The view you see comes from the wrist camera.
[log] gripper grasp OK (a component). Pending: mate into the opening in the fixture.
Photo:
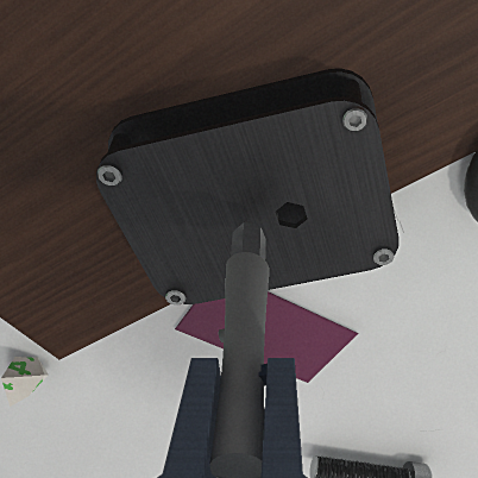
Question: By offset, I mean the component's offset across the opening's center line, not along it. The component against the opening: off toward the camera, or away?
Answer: away
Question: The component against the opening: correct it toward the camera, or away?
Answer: toward the camera
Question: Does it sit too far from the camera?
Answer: Yes.
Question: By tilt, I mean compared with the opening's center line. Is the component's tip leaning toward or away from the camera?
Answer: It's leaning toward the camera.
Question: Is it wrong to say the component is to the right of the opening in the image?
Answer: Yes
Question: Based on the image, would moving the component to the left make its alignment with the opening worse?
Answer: Yes
